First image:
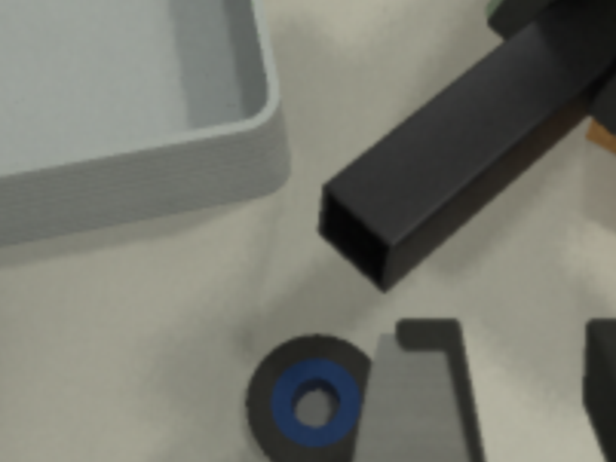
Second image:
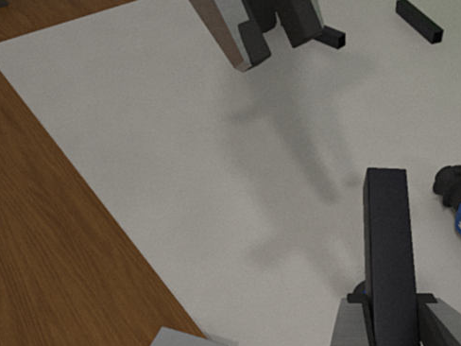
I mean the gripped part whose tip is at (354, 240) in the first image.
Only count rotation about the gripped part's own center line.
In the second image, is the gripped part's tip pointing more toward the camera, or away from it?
Away

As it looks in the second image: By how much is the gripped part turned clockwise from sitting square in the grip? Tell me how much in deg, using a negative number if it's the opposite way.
4
